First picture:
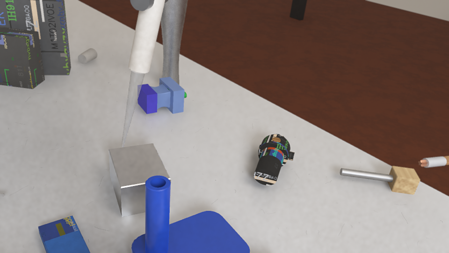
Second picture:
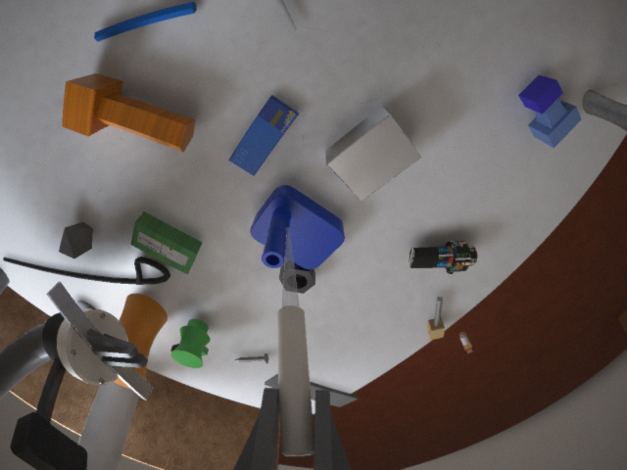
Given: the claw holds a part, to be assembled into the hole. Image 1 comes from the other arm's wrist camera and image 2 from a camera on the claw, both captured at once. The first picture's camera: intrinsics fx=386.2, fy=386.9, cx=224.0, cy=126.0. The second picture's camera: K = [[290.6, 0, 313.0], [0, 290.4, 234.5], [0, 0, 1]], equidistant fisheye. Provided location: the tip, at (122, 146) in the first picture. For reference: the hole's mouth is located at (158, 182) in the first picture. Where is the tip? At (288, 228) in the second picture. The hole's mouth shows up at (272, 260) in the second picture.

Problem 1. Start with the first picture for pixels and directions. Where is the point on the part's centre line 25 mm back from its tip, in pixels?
(131, 104)
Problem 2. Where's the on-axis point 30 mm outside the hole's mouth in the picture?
(159, 129)
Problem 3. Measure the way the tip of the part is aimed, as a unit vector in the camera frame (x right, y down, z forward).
[-0.29, 0.85, 0.43]
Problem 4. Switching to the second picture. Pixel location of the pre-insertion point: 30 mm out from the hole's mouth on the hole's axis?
(264, 302)
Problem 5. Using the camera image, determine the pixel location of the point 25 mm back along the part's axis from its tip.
(289, 271)
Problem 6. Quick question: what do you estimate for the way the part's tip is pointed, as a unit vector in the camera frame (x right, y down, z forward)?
[-0.08, -0.71, 0.70]
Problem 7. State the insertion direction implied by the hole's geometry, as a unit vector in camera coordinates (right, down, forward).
[0.02, -0.58, 0.81]
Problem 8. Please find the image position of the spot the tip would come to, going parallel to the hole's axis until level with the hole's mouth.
(289, 219)
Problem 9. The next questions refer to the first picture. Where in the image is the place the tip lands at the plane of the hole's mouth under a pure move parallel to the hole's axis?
(122, 158)
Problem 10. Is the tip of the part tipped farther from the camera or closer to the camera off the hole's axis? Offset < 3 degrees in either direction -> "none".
none
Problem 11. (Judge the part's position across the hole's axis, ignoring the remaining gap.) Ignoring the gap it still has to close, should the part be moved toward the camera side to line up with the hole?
Yes
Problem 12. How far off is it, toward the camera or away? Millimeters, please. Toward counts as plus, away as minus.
-21.8 mm
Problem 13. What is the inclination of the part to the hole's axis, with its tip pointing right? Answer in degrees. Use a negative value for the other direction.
-11
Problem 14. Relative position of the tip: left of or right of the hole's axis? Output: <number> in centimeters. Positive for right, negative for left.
-1.74
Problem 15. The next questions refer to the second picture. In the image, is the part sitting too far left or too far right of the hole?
Right
